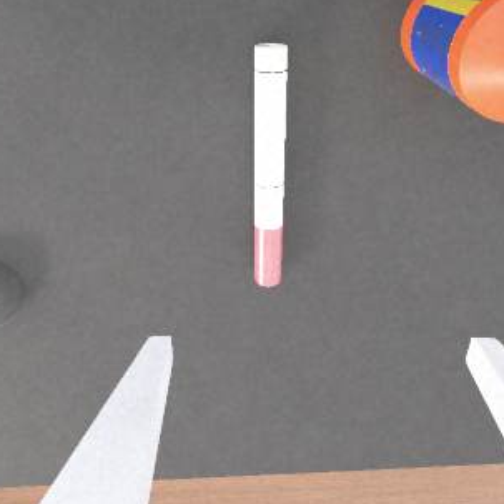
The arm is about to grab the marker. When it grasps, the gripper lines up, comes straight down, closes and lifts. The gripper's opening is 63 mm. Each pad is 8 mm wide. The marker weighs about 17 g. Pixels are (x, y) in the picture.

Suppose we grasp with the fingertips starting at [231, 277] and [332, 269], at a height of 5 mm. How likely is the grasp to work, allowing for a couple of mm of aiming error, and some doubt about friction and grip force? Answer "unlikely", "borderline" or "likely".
likely
